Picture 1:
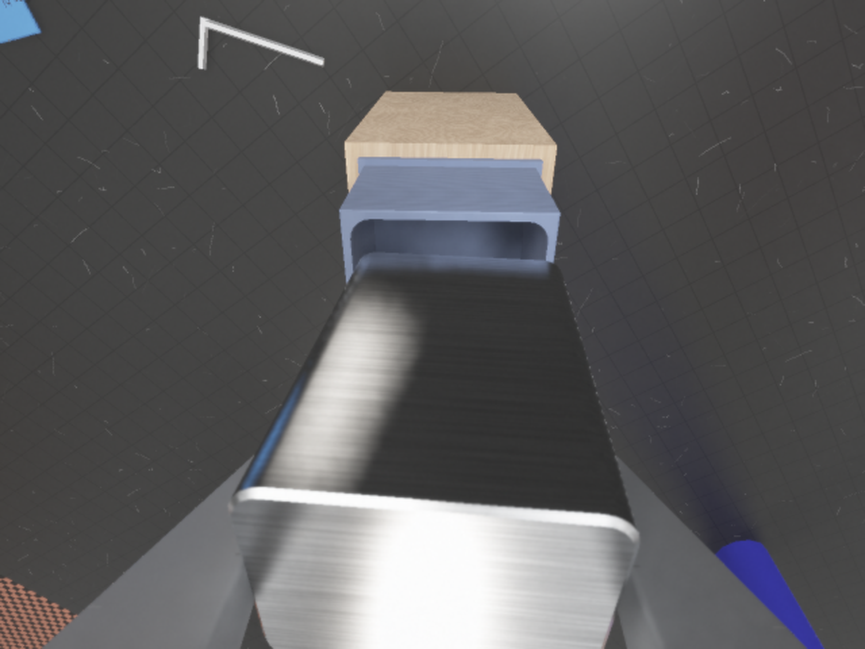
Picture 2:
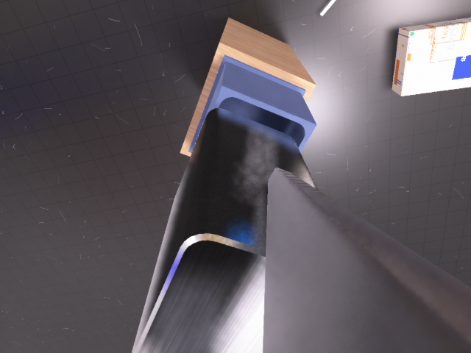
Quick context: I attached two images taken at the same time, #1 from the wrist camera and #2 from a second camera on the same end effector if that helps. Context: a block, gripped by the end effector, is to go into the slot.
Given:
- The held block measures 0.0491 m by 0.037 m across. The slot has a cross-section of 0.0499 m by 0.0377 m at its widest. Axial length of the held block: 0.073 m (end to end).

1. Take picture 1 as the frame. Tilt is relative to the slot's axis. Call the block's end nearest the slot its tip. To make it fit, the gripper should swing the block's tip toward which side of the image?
Left
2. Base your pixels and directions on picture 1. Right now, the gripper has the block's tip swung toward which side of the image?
Right
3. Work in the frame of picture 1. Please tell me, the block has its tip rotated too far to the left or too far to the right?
Too far to the right.
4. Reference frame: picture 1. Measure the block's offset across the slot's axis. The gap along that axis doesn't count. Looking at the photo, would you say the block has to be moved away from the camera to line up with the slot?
No
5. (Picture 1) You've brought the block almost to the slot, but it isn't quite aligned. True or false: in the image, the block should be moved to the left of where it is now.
True
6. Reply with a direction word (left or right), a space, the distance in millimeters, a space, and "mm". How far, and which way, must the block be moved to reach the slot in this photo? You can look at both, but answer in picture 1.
left 2 mm
